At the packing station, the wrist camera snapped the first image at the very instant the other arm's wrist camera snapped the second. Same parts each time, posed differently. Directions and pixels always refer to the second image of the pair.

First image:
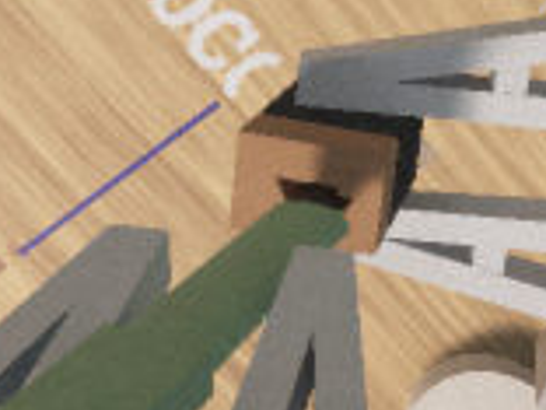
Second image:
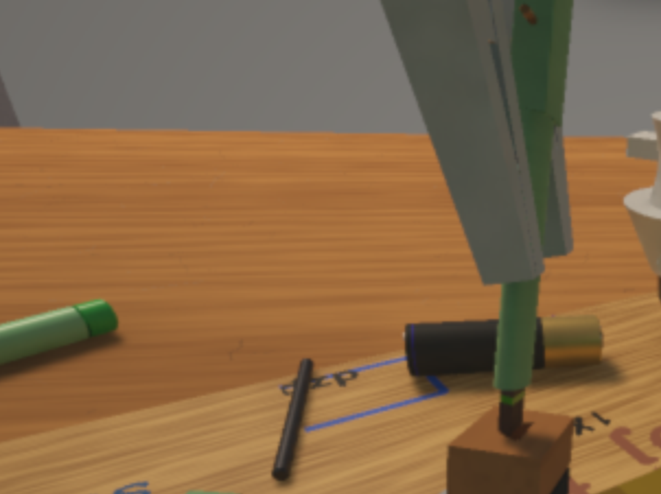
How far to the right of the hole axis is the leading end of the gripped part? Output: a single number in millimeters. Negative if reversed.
-1
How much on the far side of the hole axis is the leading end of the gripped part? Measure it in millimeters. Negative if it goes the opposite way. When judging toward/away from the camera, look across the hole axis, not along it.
-2
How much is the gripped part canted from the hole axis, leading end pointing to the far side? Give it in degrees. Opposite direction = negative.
-6
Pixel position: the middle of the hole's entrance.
(515,429)
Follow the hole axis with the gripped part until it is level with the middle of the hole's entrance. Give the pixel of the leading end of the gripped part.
(508,436)

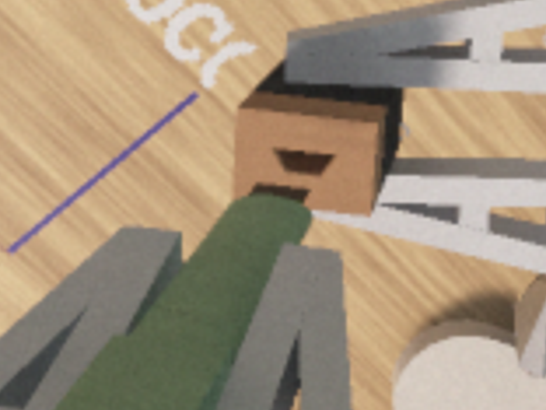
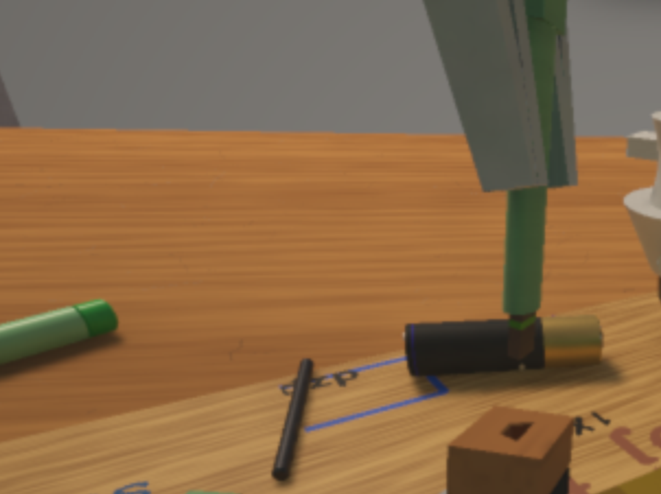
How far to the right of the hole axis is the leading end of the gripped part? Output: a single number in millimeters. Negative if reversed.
0
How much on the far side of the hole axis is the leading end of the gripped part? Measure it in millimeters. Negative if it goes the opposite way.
0
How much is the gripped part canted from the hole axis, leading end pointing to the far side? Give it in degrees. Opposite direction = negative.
0
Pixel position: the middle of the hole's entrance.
(515,429)
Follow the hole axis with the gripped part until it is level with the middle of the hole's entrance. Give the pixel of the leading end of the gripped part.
(515,429)

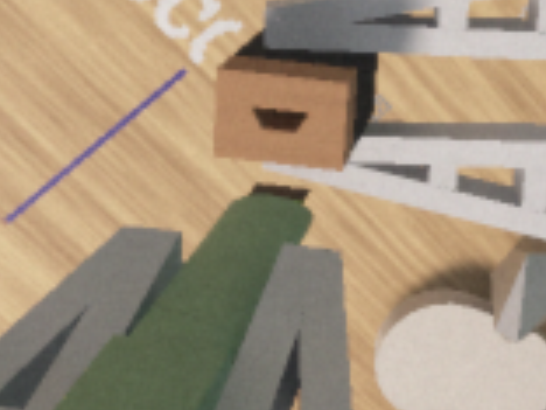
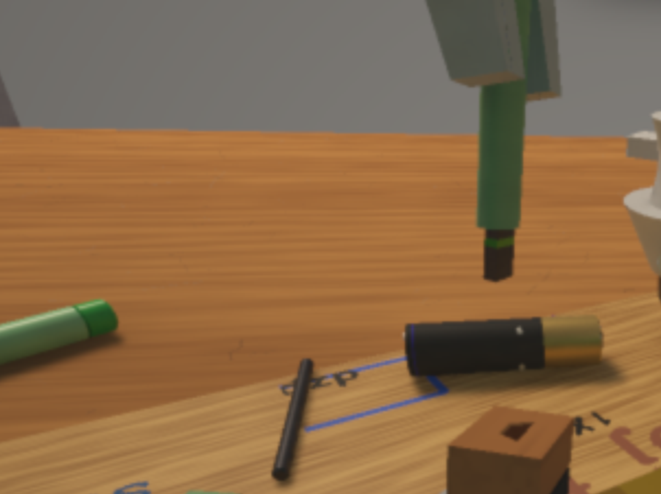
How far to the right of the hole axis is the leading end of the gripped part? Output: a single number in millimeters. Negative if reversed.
-3
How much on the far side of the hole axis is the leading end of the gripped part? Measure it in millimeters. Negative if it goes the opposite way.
-4
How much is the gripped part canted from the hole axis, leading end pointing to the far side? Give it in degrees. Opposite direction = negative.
0
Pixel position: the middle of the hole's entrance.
(515,429)
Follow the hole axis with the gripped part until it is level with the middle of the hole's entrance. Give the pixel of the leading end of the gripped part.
(490,441)

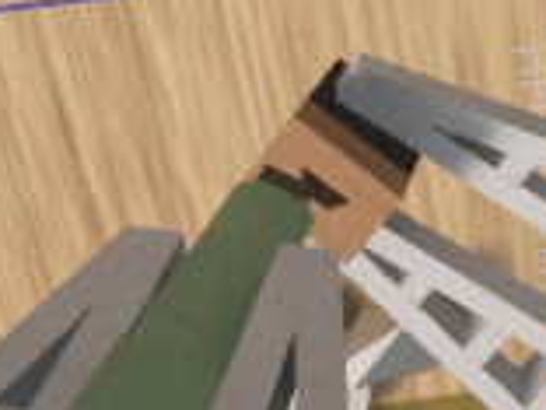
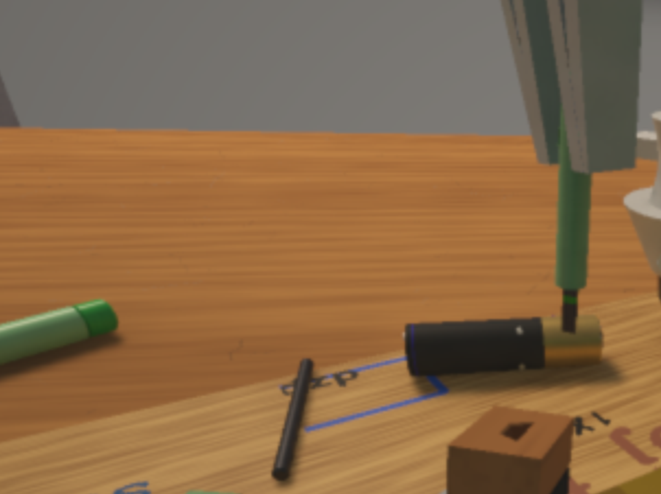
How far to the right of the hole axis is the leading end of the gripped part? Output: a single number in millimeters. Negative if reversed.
5
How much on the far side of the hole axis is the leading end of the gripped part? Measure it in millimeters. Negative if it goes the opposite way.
3
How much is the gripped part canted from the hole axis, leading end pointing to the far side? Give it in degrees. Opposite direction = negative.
1
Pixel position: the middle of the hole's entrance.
(515,429)
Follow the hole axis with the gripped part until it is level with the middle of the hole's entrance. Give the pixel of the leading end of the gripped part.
(562,424)

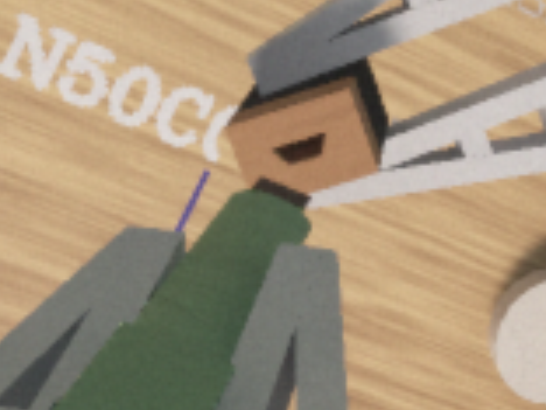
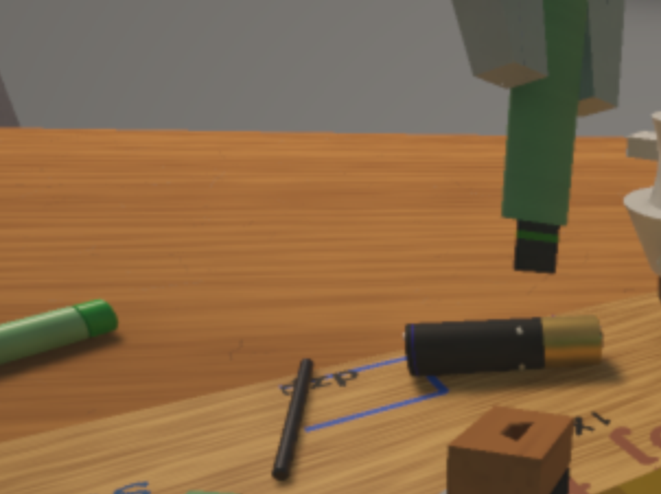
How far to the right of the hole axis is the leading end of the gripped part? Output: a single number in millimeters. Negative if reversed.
1
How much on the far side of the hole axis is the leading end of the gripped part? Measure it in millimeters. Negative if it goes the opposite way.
-1
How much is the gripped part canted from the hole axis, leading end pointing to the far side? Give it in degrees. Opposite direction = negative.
-5
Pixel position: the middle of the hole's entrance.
(515,429)
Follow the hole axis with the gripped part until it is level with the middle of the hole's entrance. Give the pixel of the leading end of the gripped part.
(522,433)
